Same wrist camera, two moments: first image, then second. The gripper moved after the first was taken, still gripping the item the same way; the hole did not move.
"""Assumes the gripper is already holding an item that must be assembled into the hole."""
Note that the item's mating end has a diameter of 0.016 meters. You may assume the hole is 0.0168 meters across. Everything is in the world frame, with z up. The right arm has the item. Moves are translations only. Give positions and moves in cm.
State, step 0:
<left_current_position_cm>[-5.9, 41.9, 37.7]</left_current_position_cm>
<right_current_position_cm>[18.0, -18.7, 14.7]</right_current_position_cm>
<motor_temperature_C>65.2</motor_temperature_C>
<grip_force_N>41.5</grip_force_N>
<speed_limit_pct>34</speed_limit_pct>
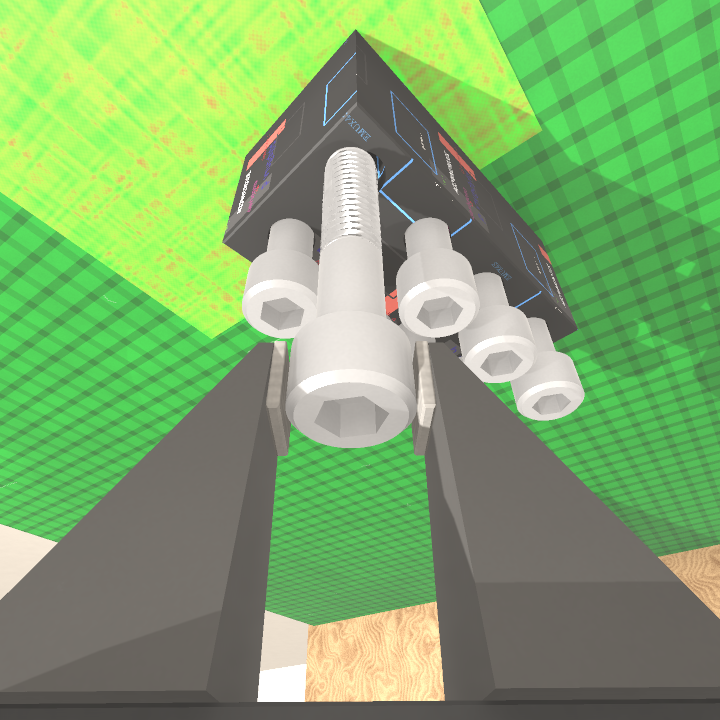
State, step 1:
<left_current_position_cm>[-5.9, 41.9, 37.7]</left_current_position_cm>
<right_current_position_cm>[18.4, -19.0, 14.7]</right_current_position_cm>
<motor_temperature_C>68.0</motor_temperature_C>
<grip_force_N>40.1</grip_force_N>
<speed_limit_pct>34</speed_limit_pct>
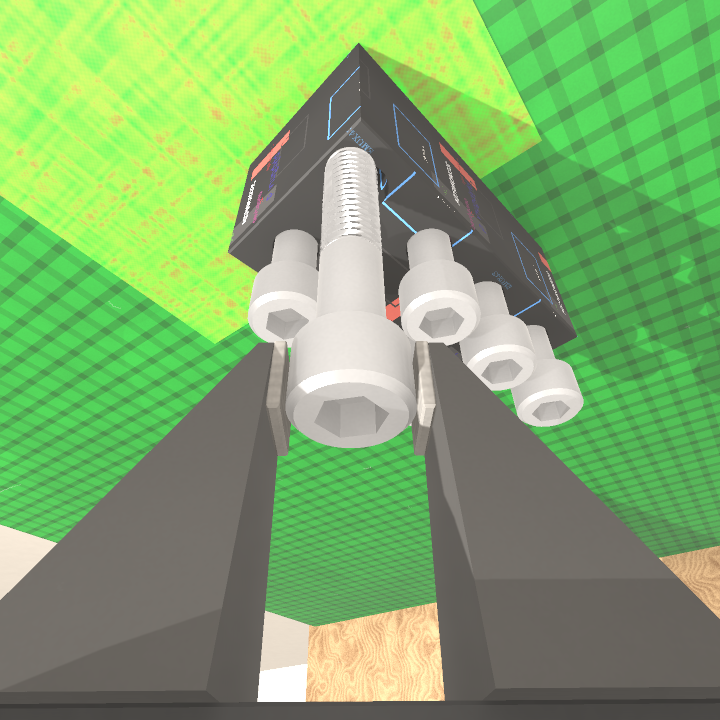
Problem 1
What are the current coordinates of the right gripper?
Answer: [18.4, -19.0, 14.7]

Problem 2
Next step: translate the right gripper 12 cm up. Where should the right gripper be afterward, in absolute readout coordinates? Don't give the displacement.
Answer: [18.4, -19.0, 26.7]
